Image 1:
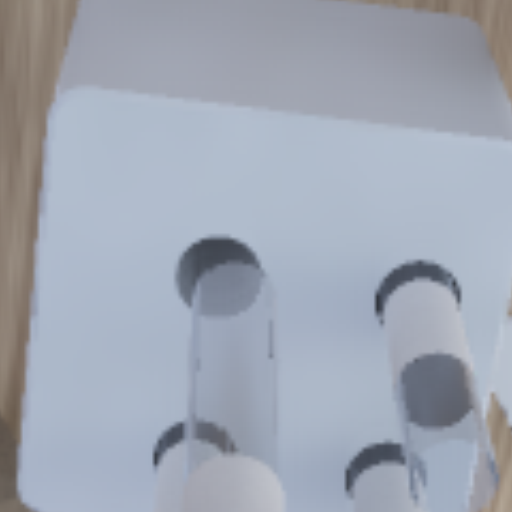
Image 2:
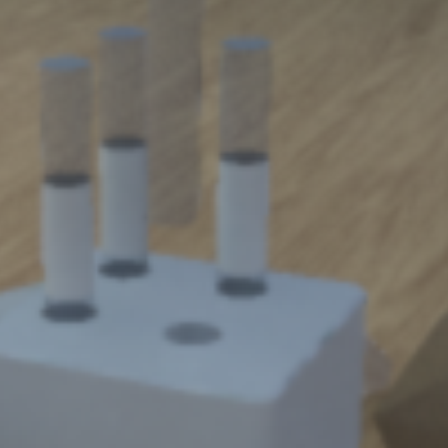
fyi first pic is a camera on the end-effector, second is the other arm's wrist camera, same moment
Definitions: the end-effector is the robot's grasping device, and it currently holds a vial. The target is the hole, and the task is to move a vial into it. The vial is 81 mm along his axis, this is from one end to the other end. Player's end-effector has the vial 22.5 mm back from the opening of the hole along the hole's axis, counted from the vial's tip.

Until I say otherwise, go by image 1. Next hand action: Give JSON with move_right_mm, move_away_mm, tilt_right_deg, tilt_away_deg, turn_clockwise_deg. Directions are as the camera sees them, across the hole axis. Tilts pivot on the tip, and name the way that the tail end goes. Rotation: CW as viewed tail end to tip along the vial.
{"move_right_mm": -1.7, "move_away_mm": 6.8, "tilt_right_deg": 0, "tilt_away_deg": -3, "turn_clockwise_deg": 0}
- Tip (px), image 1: (234, 297)
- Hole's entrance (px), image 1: (218, 277)
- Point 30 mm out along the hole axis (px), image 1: (215, 388)
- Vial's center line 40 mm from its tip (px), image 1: (232, 495)
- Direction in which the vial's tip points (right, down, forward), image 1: [-0.01, -0.53, 0.85]
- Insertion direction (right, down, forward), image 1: [-0.01, -0.49, 0.87]
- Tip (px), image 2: (171, 219)
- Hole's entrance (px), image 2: (192, 333)
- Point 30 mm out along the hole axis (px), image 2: (193, 163)
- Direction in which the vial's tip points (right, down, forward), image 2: [0.02, 0.95, 0.31]
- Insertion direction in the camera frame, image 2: [0.04, 0.93, 0.36]
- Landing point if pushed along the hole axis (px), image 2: (170, 348)
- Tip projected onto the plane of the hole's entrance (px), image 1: (235, 221)
